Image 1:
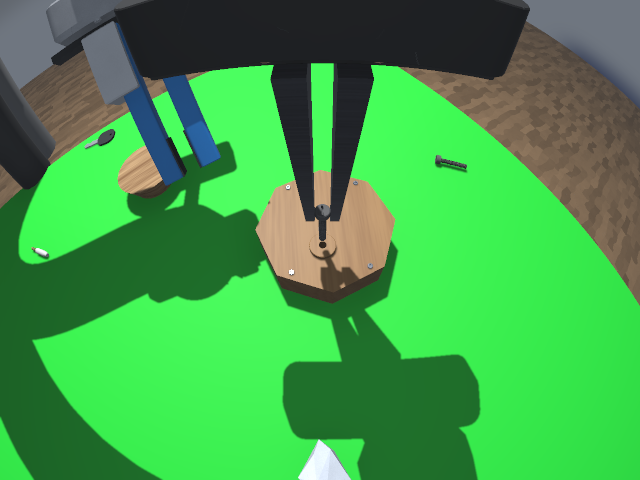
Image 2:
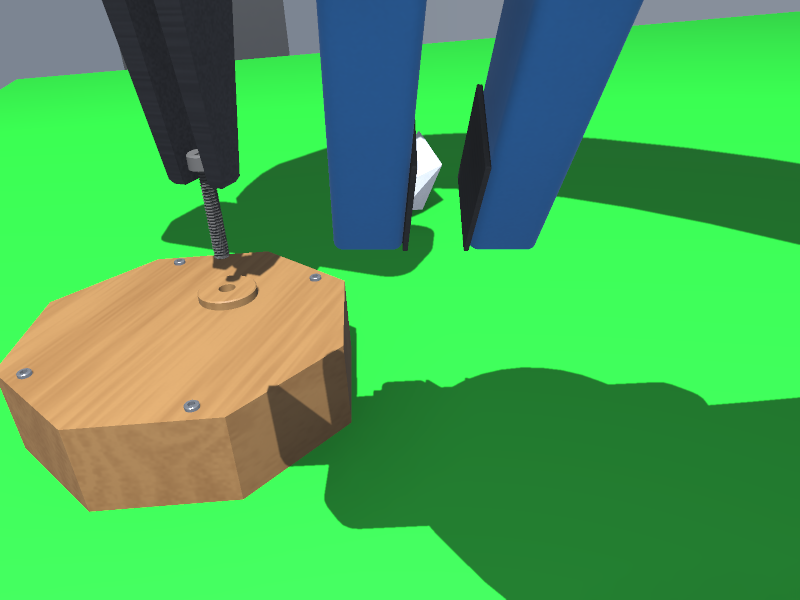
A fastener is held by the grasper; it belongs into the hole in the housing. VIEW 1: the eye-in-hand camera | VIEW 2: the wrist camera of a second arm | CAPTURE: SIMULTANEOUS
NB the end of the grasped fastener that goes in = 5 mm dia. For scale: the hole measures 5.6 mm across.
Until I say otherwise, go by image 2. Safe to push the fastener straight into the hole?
Yes. It's lined up and straight, so guide it straight in.
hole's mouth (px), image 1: [322, 244]
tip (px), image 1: [322, 237]
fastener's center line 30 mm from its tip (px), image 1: [322, 214]
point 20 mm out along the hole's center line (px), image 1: [322, 231]
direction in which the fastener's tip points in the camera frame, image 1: [0.01, 0.47, 0.88]
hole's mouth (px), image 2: [227, 288]
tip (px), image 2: [222, 256]
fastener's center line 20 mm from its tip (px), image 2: [210, 197]
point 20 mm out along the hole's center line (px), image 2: [216, 232]
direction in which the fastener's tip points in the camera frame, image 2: [0.05, 0.87, 0.49]
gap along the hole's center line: 11.4 mm
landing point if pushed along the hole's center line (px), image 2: [228, 287]
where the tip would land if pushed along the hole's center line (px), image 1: [322, 245]
